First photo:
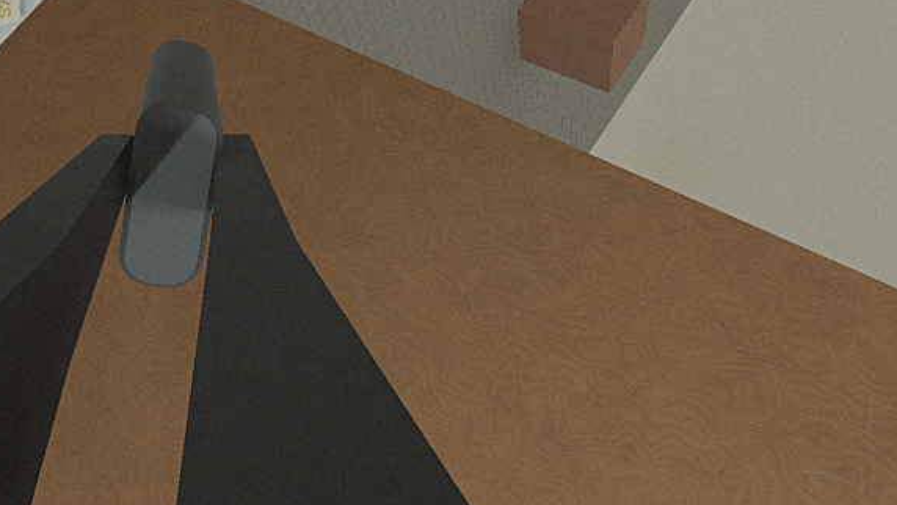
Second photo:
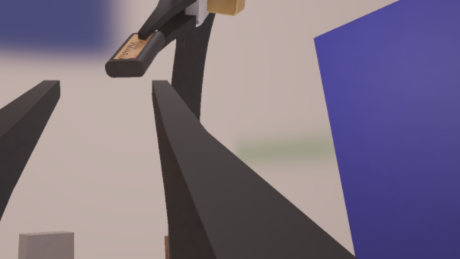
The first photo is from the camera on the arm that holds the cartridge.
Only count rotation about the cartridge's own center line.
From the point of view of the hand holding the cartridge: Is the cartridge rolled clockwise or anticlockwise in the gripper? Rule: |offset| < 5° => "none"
clockwise

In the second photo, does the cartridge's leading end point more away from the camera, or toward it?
toward

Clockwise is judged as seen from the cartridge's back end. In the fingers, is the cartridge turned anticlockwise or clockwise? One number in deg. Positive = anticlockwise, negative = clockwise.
-9

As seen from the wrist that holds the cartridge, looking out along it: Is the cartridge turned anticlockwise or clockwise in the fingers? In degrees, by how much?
clockwise, 9°
